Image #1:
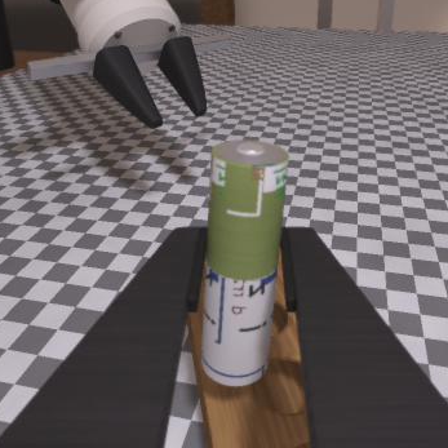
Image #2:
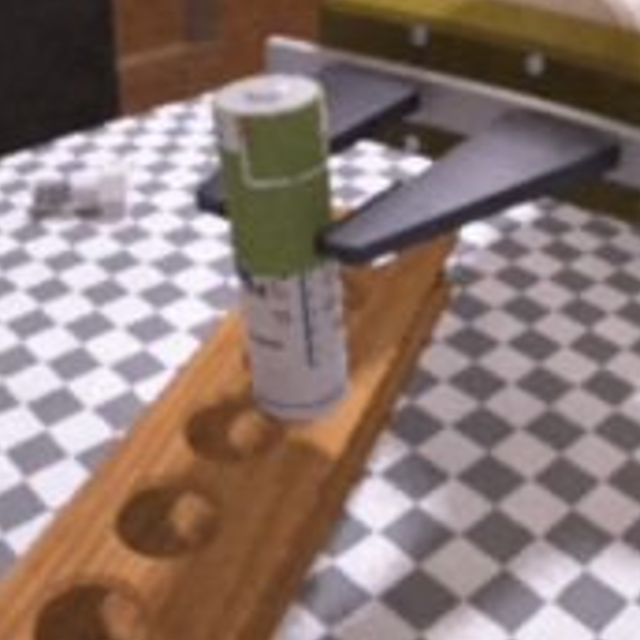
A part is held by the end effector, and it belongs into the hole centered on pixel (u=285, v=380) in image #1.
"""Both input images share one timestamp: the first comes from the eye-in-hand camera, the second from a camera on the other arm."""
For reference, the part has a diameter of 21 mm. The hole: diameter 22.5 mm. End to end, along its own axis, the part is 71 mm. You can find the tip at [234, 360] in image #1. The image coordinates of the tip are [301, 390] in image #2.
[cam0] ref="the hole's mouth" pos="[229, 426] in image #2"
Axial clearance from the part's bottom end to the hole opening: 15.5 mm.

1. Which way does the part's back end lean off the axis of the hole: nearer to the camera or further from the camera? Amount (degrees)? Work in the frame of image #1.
4° further

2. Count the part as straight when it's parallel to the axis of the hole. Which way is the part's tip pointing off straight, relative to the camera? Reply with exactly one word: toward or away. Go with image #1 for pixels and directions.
toward

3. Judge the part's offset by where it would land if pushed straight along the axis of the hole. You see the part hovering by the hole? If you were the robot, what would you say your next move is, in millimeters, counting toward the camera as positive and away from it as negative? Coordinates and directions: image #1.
-6 mm

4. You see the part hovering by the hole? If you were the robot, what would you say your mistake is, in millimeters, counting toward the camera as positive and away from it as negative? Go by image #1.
+6 mm

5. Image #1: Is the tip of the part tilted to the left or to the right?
The tip is tilted to the left.

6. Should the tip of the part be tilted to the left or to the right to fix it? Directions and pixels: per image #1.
The tip should be tilted to the right.

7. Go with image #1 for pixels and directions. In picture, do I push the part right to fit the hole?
Yes

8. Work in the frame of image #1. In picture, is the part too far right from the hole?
No
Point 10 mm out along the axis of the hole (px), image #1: [285, 358]
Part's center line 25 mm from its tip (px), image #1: [239, 293]
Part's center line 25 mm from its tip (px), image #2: [290, 297]
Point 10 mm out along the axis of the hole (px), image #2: [228, 394]
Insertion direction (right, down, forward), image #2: [0.02, 0.82, 0.58]
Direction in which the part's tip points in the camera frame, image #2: [0.12, 0.81, 0.58]
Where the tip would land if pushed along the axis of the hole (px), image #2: [300, 442]
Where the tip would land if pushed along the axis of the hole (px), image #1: [235, 395]
